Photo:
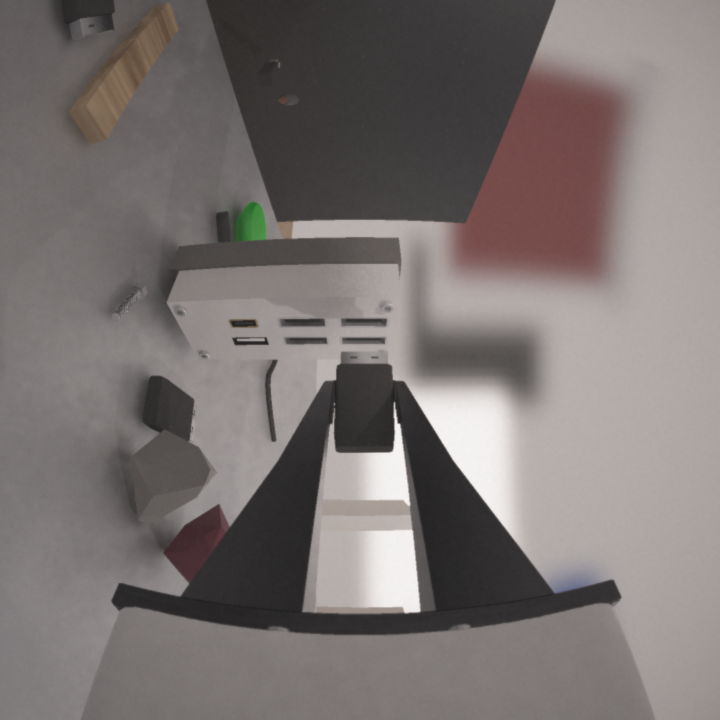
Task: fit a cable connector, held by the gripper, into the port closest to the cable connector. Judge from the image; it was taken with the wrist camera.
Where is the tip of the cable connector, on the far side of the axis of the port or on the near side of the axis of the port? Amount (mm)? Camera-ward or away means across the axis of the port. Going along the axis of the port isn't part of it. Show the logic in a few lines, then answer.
Tip at (364, 354), port at (363, 322)
Gap along the axis ≈ 15.0 mm
Pushed straight in, it lands at (364, 327)
Its miss has a component of 5.1 px to the far side
Scale that way ≈ 1.37 px/mm
Offset = 5.1 / 1.37 = 3.7 mm
Answer: 3.7 mm to the far side

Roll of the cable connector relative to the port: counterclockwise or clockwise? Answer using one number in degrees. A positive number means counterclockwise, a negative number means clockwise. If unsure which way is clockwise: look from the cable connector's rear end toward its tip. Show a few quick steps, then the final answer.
Across its tip, its midline runs from (341, 354) to (387, 354)
Matched to the port, that would run from (341, 354) to (387, 354)
So it's rolled about 0°
Answer: 0

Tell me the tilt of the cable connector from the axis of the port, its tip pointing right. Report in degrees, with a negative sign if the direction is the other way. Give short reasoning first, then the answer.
Tip at (364, 354)
30 mm back along its center line: (364, 417)
If it were straight, that would be at (364, 417)
The difference has a component of 0.2 px left
At about 2.53 px/mm, that's 0.2 / 2.53 = 0.1 mm
Its rear end leans asin(0.1 / 30) = 0° that way
Answer: 0
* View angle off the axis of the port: 51 deg
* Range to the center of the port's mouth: 17.4 cm
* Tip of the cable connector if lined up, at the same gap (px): (364, 349)
